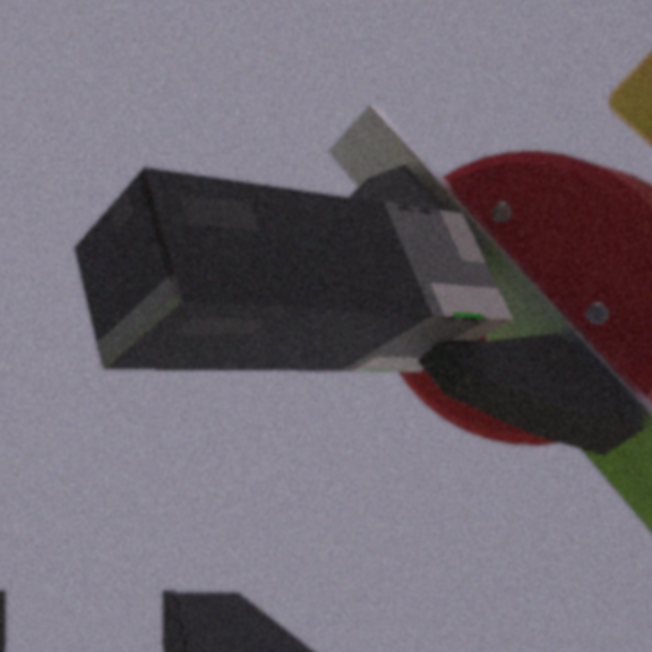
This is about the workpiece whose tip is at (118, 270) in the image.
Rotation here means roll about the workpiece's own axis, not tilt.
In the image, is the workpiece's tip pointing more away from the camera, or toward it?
toward

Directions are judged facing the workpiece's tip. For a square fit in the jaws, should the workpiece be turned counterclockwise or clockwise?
counterclockwise
